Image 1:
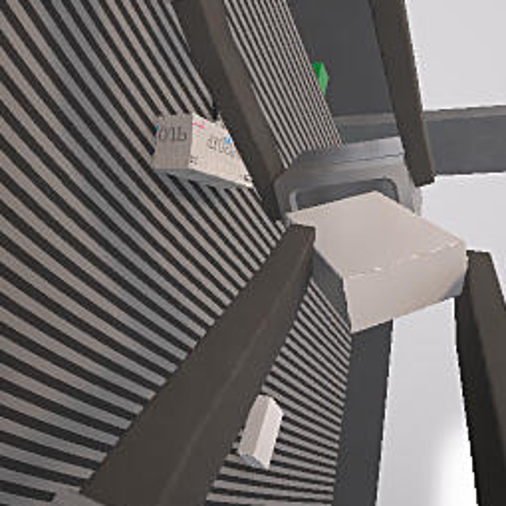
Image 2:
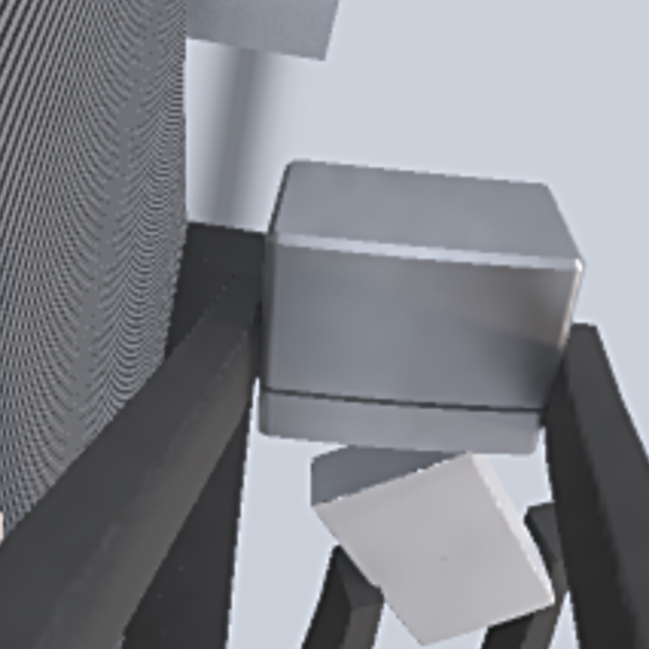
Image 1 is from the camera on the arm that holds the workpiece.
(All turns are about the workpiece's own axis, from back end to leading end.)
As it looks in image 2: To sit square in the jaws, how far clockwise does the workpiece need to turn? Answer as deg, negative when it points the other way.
-17
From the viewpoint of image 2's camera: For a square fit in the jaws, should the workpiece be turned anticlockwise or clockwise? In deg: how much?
17 degrees anticlockwise
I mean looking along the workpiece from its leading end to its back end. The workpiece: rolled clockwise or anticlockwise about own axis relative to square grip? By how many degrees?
17 degrees clockwise
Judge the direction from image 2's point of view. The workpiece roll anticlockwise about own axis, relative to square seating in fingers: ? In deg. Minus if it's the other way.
-17
